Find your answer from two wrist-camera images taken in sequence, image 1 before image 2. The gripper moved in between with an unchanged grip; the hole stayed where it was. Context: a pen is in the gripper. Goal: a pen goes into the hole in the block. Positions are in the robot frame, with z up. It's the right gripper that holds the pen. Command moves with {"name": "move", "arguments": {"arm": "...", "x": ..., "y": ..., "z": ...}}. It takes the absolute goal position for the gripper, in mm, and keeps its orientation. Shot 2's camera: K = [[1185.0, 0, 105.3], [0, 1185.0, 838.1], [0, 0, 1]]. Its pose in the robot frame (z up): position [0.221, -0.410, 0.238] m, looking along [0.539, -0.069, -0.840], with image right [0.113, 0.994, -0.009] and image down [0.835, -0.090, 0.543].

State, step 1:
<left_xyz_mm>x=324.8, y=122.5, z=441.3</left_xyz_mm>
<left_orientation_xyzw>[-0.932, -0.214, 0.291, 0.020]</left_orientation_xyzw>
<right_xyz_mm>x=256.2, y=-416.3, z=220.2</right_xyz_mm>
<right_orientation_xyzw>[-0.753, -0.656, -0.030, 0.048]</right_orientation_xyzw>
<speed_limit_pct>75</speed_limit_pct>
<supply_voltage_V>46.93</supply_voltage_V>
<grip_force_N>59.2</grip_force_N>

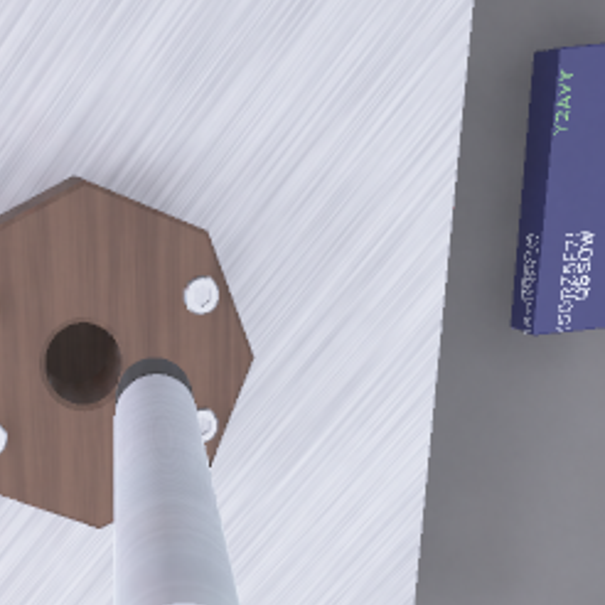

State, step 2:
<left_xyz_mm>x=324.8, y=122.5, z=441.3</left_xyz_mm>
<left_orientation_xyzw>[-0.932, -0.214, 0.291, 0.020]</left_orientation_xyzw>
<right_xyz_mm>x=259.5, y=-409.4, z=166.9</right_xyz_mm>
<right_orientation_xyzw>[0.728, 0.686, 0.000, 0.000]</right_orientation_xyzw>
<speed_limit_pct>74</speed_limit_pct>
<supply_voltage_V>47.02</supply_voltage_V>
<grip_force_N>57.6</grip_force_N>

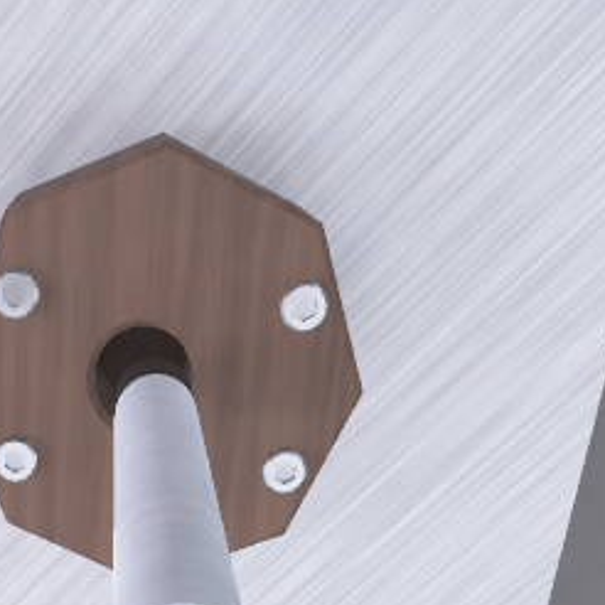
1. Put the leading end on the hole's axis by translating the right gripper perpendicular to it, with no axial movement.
{"name": "move", "arguments": {"arm": "right", "x": 258.9, "y": -410.7, "z": 166.9}}
